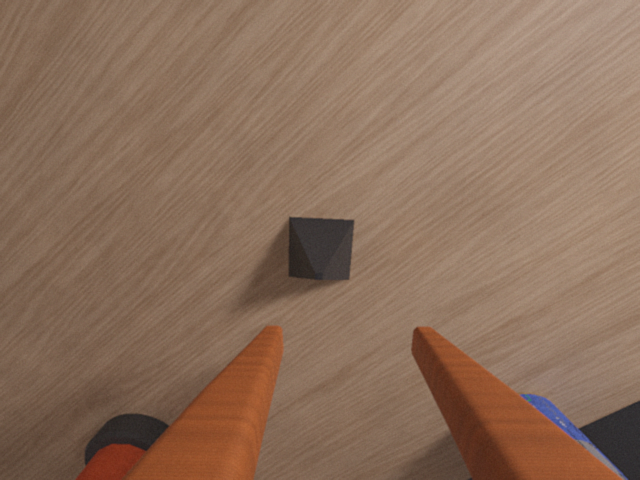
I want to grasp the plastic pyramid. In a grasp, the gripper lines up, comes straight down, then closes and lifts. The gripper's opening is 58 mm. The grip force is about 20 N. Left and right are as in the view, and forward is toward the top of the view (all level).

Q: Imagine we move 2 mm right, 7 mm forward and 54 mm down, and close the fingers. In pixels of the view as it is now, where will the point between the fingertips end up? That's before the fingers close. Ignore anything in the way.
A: (343, 275)

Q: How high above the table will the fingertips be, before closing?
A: 35 mm

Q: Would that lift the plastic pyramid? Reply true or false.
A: true
